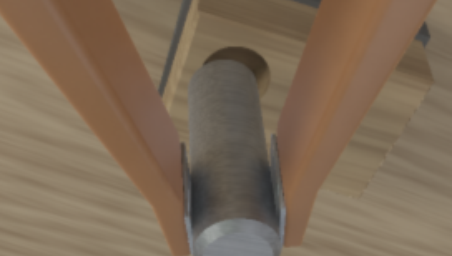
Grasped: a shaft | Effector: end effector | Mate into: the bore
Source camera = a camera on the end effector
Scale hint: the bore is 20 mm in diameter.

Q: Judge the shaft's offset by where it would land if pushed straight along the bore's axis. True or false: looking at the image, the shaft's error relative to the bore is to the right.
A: False
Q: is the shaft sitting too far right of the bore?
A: no
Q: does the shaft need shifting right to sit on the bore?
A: yes
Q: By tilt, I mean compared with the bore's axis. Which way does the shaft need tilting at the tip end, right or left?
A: Right
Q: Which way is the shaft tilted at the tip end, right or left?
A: Left
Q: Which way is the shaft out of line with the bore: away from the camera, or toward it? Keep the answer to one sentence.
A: It is out of line toward the camera.
